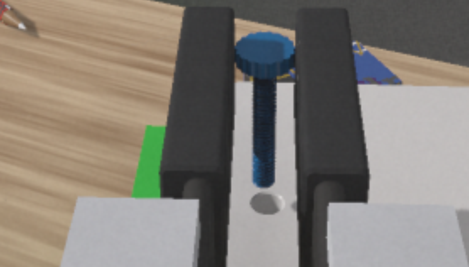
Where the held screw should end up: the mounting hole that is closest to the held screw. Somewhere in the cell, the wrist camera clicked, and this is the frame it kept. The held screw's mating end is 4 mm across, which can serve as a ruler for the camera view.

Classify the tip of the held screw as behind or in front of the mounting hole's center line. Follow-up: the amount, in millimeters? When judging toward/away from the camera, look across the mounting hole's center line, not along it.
0.2 mm behind
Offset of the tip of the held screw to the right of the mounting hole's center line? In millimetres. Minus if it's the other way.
-0.7
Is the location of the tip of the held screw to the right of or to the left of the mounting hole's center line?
Left
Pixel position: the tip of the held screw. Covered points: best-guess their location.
(263, 181)
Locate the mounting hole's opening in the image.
(267, 203)
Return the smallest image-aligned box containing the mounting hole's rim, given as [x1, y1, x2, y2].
[252, 192, 282, 213]
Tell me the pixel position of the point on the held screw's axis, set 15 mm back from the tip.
(264, 111)
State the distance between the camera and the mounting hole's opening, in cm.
17.2 cm
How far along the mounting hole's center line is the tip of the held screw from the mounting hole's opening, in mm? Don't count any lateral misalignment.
4.6 mm
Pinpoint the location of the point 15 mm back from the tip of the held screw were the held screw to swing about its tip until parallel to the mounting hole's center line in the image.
(264, 111)
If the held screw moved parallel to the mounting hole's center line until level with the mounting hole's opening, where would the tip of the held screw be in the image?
(263, 202)
